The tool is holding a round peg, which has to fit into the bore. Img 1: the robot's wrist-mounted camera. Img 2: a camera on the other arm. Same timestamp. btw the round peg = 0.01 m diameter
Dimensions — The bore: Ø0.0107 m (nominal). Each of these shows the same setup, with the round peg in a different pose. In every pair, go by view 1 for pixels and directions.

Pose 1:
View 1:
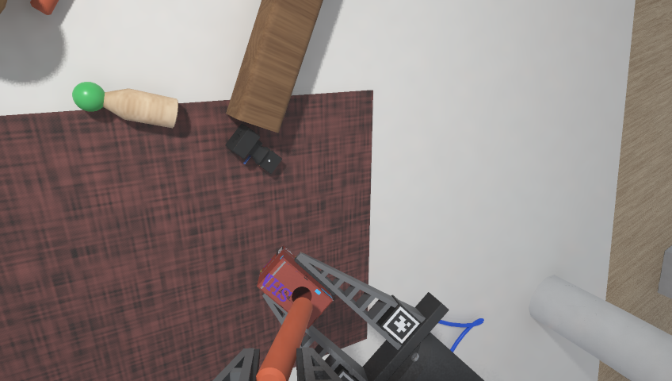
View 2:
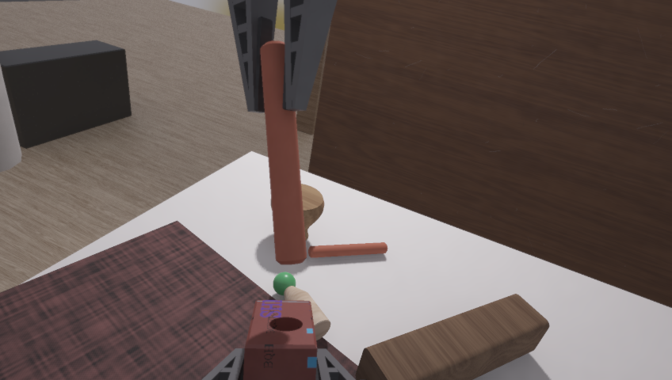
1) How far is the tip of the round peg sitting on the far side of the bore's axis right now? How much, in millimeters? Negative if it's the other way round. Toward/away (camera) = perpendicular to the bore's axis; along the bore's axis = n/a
-1.5
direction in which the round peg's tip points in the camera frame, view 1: [0.08, -0.05, 1.00]
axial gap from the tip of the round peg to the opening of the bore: 19.7 mm

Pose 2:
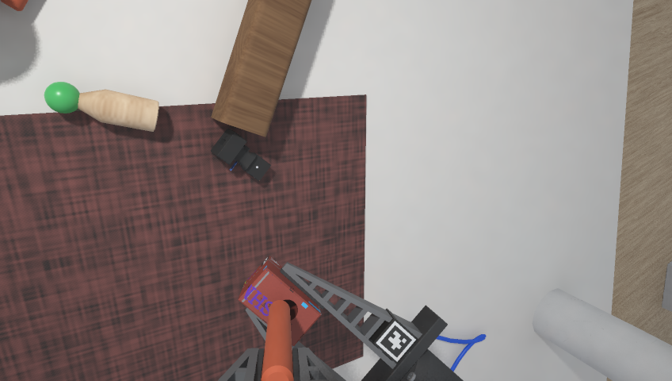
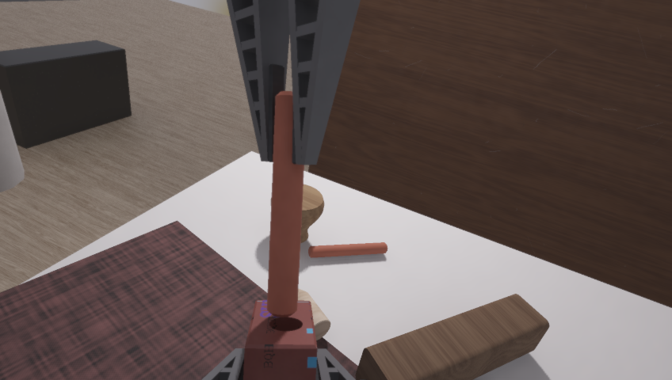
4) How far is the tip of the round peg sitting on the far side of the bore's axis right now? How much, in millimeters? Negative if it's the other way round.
-1.2
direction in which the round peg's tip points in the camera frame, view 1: [-0.11, -0.02, 0.99]
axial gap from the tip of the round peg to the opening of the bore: 2.2 mm

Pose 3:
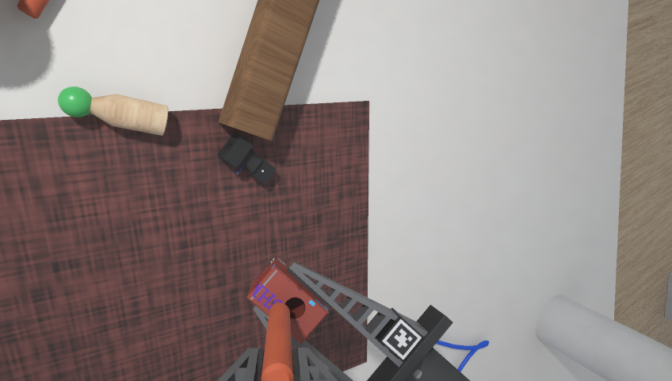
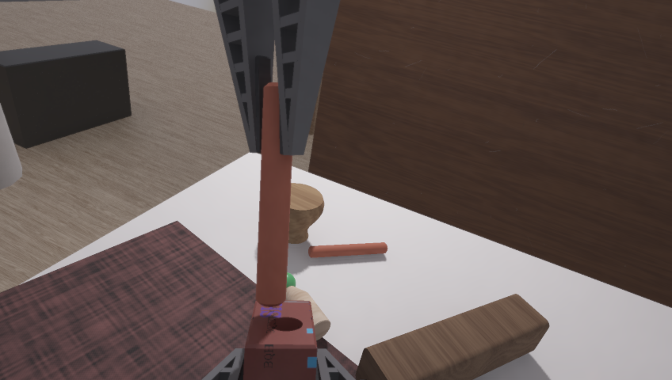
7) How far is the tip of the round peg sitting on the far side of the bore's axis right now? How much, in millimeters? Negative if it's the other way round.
+0.2
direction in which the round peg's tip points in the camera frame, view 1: [-0.12, 0.01, 0.99]
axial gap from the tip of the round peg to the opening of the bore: 4.9 mm

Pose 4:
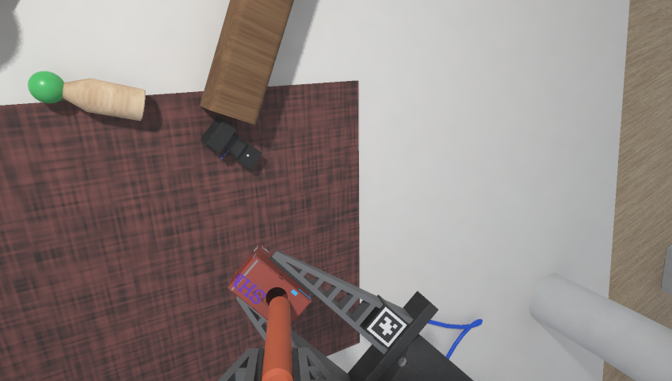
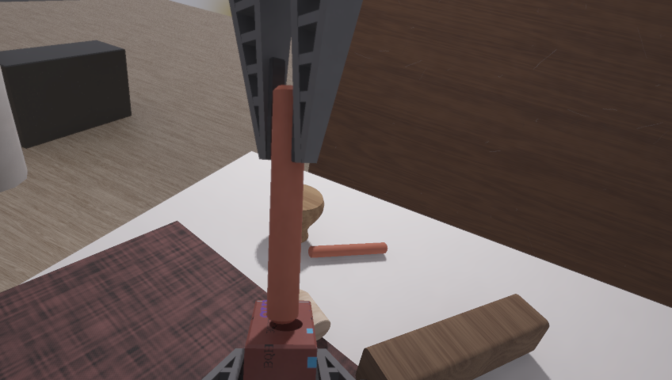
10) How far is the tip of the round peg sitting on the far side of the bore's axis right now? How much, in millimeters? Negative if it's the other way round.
+2.8
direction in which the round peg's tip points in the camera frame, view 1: [-0.11, -0.06, 0.99]
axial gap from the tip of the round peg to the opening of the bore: 2.9 mm

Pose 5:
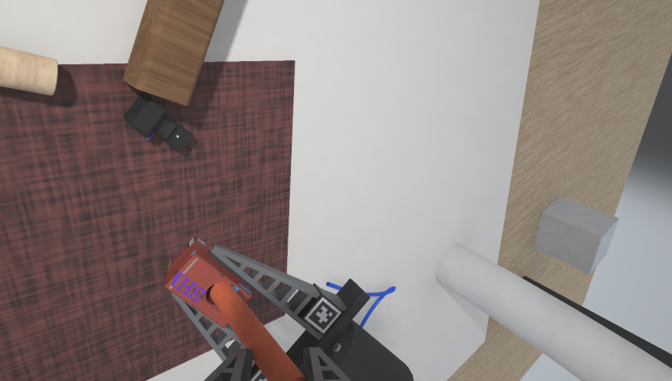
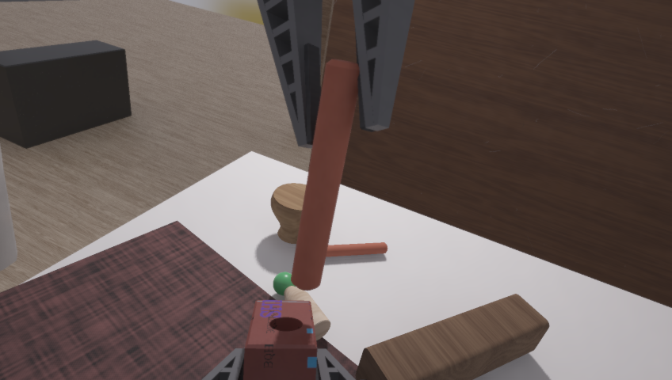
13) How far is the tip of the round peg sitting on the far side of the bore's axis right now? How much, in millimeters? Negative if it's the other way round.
-6.9
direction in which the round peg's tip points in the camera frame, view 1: [-0.56, -0.26, 0.79]
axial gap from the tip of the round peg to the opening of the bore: 11.9 mm
